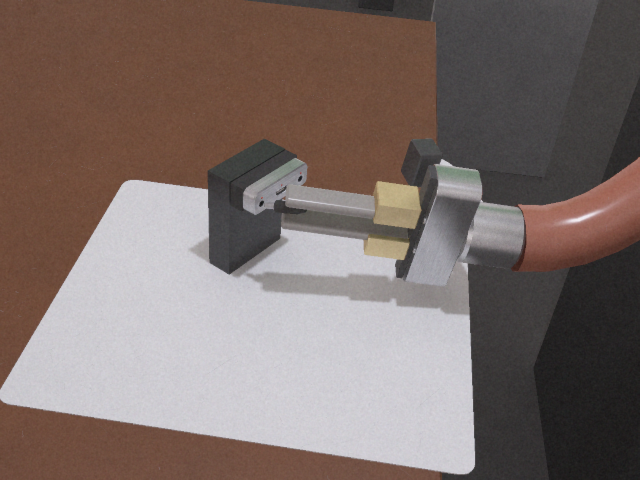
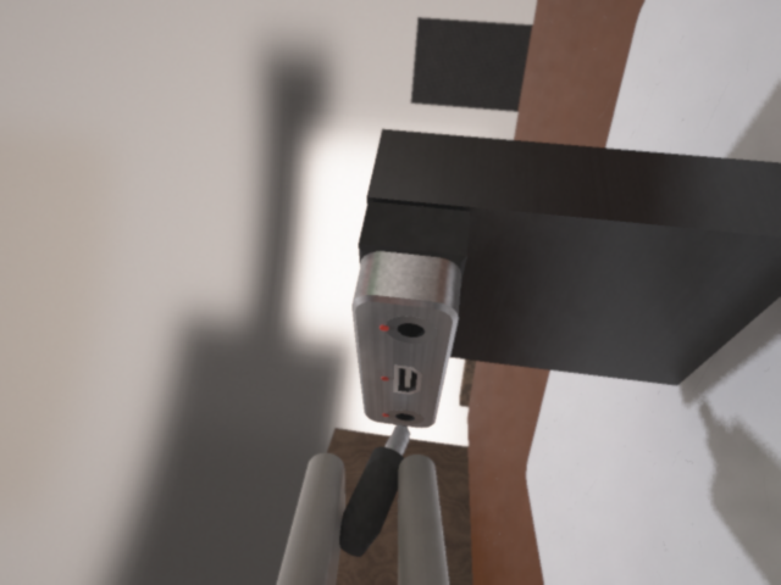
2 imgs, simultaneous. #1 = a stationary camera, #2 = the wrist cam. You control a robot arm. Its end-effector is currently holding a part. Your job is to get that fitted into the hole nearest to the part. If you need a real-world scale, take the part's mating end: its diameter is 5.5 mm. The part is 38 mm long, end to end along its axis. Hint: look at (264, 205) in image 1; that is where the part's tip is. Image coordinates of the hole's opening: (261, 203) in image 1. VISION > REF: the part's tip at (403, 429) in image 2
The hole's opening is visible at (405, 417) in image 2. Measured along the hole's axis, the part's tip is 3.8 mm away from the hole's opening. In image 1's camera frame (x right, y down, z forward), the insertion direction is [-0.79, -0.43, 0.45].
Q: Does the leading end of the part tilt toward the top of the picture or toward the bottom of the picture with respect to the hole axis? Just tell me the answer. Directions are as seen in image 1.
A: Down
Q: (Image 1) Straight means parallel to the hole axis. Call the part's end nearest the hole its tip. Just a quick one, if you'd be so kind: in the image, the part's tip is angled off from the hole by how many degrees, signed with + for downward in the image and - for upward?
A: +20.9°
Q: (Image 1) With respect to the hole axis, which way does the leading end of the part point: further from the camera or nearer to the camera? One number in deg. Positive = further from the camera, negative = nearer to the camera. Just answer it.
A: -1.6
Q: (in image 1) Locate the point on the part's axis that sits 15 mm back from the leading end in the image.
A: (280, 206)
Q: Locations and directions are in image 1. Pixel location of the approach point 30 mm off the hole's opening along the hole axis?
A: (288, 218)
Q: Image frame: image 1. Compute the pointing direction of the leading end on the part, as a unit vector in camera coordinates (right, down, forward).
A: [-0.91, -0.09, 0.40]
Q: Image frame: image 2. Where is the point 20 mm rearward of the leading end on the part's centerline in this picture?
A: (377, 486)
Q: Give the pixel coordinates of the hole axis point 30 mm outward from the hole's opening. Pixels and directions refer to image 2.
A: (391, 522)
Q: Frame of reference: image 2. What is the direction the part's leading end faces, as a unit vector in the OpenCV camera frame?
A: [0.37, -0.58, 0.72]
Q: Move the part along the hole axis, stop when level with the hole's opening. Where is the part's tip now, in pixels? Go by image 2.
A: (404, 417)
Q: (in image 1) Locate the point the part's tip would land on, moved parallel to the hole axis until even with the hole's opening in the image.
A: (261, 203)
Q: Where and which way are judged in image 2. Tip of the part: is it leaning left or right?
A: Right.
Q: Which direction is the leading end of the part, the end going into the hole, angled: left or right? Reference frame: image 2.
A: right
